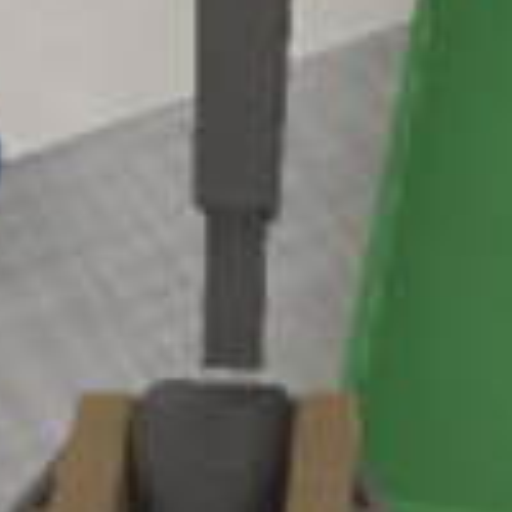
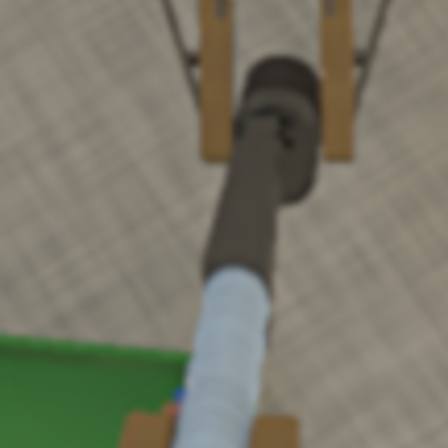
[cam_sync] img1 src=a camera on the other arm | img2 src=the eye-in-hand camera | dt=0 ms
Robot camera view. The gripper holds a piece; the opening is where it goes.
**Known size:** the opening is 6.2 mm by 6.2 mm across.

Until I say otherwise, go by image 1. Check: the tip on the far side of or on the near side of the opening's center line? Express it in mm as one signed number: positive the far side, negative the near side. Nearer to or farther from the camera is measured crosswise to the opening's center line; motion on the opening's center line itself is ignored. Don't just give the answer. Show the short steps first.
Image 1: tip at x=232, y=369, opening at x=206, y=382
Image 2: tip at x=263, y=131, opening at x=278, y=132
Let g be the gap along the axis, d the offset away from image 1's camera, and s the offset to the right in image 1
s ≈ 2.7 mm
In image 1 it looks 1.5 mm out along the axis: 1.0 g + 0.01 d = 1.5
In image 2 it looks 0.3 mm out along the axis: 0.41 g + 0.87 d + 0.26 s = 0.3
Solving: g = 1.5 mm, d = -1.2 mm
Final answer: -1.2
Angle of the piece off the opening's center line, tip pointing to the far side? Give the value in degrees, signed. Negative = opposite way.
-1
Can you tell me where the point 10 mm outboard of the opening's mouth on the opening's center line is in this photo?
x=209, y=288
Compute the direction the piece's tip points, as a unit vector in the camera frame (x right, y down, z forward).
[-0.04, 1.00, 0.03]
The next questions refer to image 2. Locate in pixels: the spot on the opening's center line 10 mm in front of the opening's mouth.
x=275, y=154
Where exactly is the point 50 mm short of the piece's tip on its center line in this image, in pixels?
x=242, y=265
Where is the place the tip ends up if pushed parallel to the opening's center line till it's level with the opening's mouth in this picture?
x=264, y=128
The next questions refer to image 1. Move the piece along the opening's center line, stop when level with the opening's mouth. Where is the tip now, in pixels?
x=231, y=383
